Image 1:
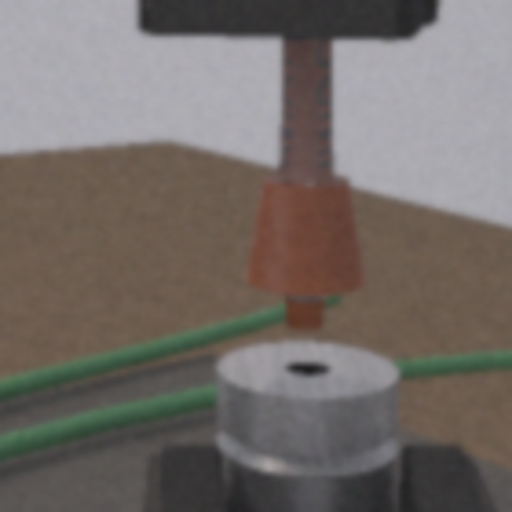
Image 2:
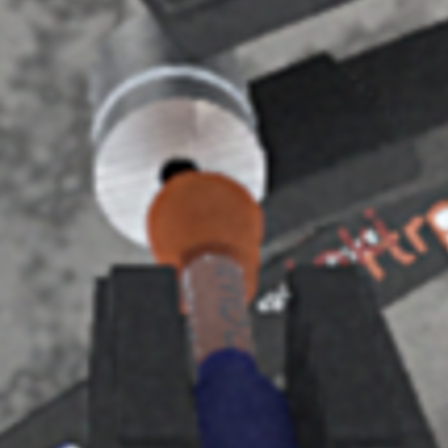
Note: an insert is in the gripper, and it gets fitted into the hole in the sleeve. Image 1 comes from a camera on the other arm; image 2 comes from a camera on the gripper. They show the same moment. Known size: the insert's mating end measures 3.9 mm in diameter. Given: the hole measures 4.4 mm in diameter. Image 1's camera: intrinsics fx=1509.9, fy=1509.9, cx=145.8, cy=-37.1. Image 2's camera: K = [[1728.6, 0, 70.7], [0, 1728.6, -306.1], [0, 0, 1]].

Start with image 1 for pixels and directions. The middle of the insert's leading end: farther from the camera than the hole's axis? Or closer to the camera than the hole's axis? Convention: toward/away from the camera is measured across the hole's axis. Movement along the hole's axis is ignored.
Closer

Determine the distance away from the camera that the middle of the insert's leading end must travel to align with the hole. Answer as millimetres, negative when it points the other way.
1.6

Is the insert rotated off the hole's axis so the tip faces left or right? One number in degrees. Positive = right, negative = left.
0

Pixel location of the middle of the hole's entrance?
[307, 368]

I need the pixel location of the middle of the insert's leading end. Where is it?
[304, 326]

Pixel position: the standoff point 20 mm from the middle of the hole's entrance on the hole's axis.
[309, 172]

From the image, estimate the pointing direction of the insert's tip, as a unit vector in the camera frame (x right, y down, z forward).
[-0.01, 1.00, 0.04]

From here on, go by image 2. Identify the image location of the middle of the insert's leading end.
[199, 199]

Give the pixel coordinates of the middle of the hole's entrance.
[179, 176]

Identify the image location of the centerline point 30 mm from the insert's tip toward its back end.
[228, 381]

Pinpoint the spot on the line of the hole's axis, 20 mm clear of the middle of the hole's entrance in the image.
[195, 283]

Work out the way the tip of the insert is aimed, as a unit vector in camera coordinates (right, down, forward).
[-0.01, -0.25, 0.97]

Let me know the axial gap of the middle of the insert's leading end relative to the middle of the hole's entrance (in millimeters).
4.8 mm

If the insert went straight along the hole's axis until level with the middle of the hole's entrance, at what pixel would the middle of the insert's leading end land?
[195, 176]

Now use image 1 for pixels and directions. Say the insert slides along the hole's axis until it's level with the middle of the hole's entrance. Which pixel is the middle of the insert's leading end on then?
[304, 373]

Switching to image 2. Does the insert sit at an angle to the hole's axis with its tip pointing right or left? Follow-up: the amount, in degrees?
0°

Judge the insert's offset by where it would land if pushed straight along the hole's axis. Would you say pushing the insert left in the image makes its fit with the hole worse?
No
